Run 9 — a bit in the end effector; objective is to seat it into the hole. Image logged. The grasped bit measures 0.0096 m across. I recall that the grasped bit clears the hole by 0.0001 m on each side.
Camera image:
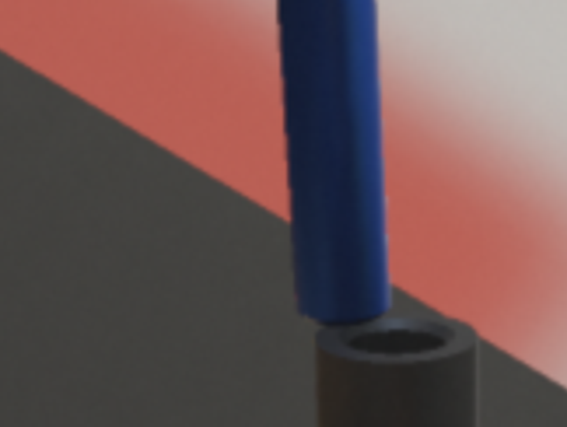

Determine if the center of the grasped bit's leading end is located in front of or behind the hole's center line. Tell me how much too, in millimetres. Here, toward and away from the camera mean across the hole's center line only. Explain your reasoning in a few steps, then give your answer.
Leading end at (343, 315), hole at (396, 335)
Gap along the axis ≈ 0.8 mm
Pushed straight in, it lands at (343, 322)
Its miss has a component of 14.0 px away from the viewer
Scale that way ≈ 3.03 px/mm
Offset = 14.0 / 3.03 = 4.6 mm
Answer: behind, 4.6 mm
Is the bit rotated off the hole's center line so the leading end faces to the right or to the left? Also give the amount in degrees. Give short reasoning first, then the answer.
Leading end at (343, 315)
30 mm back along its center line: (327, 17)
If it were straight, that would be at (335, 17)
The difference has a component of 8.2 px to the left
At about 10.49 px/mm, that's 8.2 / 10.49 = 0.8 mm
Its tail end leans asin(0.8 / 30) = 2° that way, so its leading end points to the right
Answer: right, 2°
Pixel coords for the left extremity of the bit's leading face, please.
(305, 316)
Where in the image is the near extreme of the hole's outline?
(397, 351)
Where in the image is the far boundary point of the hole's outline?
(395, 320)
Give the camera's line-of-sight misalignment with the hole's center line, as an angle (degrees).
72°
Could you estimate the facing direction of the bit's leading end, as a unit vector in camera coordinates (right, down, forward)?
[0.01, 0.94, 0.33]
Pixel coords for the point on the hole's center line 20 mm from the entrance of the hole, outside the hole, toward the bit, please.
(393, 137)
